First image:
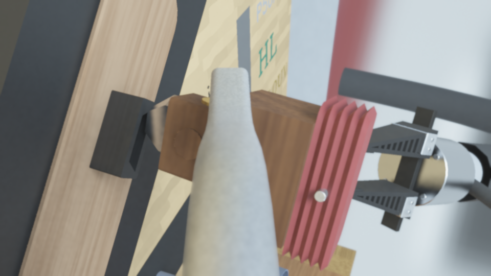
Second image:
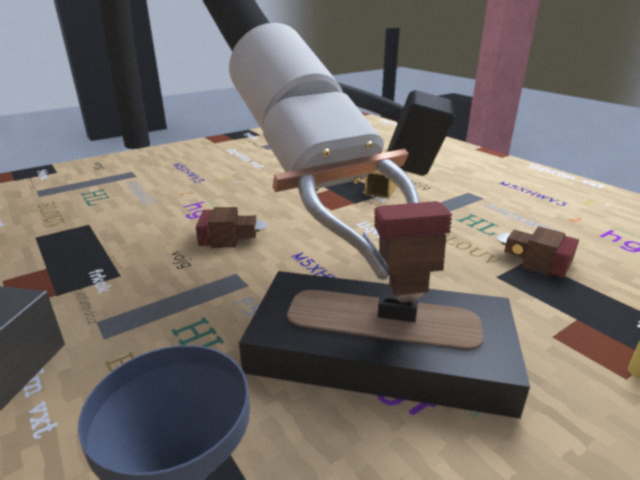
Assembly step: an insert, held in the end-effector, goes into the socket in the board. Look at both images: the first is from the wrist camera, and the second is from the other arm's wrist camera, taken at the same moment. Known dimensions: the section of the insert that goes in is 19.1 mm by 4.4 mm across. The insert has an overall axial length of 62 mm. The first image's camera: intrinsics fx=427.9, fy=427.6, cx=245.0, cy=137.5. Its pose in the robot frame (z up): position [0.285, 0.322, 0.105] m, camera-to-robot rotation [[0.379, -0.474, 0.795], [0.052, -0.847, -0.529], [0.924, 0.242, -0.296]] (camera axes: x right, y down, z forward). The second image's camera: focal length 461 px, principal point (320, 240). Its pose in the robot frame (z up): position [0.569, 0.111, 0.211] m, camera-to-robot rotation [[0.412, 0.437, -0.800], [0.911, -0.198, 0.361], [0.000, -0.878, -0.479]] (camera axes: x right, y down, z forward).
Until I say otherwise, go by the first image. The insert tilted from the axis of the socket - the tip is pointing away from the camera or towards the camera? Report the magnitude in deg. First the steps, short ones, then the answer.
If it were straight, the insert would be seen about 60° from end-on
It's seen about 59° from end-on
Its tail end leans 60 - 59 = 1° towards the camera, so its tip points away from the camera
=> Away, 1°
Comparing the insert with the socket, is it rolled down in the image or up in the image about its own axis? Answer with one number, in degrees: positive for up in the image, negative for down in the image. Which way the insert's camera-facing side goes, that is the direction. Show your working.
Across its tip, its midline runs from (146, 134) to (150, 107)
Matched to the socket, that would run from (143, 134) to (152, 107)
So it's rolled about 19° down in the image
=> -19
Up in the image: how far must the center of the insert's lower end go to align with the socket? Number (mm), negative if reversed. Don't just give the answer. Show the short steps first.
Tip at (148, 121), socket at (140, 139)
Gap along the axis ≈ 1.1 mm
Pushed straight in, it lands at (145, 120)
Its miss has a component of 19.8 px up in the image
Scale that way ≈ 3.35 px/mm
Offset = 19.8 / 3.35 = 5.9 mm
=> -5.9
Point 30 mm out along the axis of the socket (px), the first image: (231, 165)
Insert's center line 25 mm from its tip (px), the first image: (222, 145)
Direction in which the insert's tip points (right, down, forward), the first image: [-0.90, -0.29, 0.32]
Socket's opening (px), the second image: (398, 301)
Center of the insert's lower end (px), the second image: (407, 301)
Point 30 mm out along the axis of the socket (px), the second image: (402, 260)
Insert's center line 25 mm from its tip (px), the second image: (409, 266)
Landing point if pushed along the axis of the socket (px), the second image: (407, 302)
